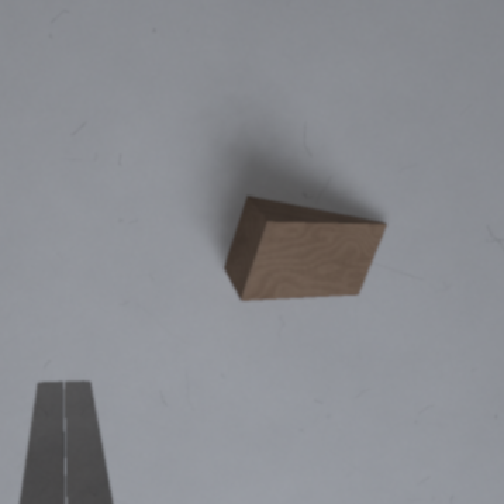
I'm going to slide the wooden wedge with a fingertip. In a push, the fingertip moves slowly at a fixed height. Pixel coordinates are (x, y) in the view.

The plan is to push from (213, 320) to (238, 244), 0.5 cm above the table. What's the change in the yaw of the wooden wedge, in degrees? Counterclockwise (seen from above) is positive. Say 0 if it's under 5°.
-22

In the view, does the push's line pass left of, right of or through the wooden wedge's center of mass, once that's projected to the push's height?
Left of it

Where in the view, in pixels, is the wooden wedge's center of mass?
(291, 251)
